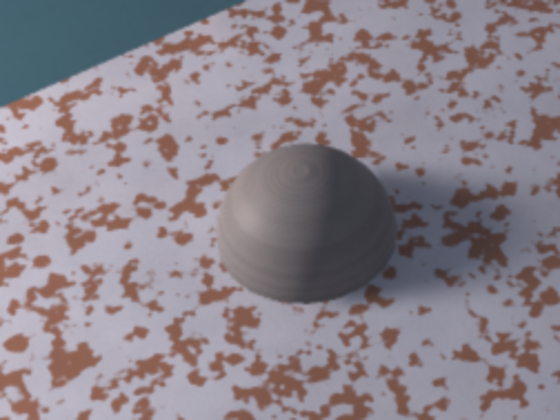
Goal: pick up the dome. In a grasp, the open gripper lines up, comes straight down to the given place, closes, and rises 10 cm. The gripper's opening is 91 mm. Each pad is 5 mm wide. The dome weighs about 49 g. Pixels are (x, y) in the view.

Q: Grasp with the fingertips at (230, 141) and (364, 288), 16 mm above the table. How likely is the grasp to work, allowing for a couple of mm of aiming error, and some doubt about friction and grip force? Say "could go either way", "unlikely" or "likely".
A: could go either way
